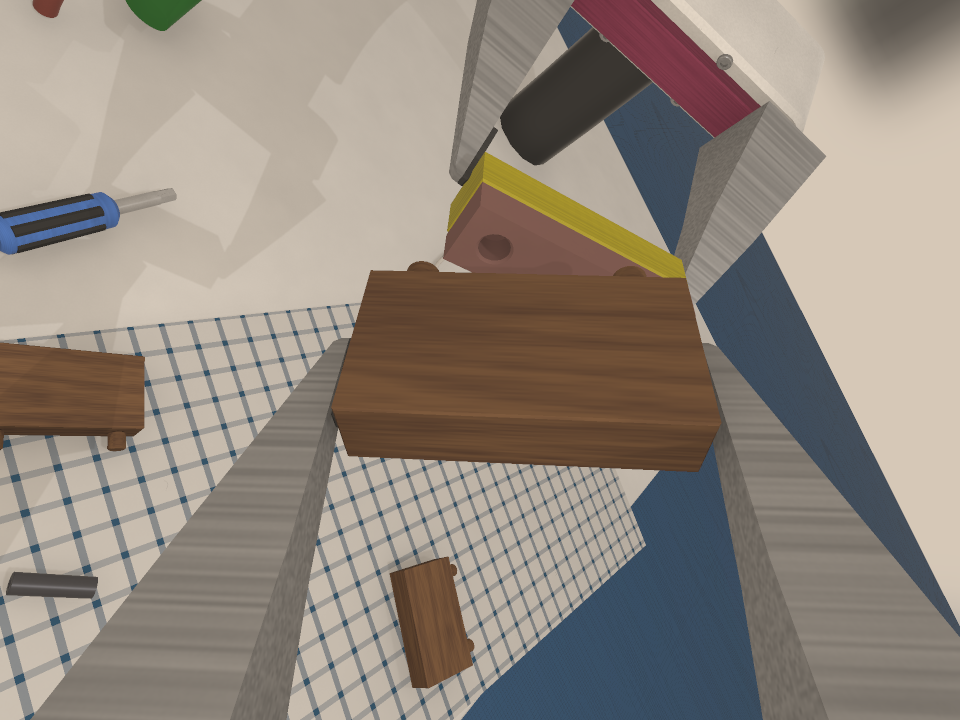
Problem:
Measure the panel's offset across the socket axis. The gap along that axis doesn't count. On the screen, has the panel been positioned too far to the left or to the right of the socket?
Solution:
It has been positioned too far to the left.
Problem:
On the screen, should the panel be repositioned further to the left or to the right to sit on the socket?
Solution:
It should be repositioned further to the right.
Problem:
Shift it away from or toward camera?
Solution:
Away
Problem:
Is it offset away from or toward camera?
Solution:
Toward
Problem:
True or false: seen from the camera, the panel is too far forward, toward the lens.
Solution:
True
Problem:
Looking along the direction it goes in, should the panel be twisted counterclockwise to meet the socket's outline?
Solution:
No.
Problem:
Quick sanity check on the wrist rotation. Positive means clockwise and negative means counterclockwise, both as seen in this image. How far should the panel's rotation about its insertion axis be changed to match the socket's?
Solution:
31°
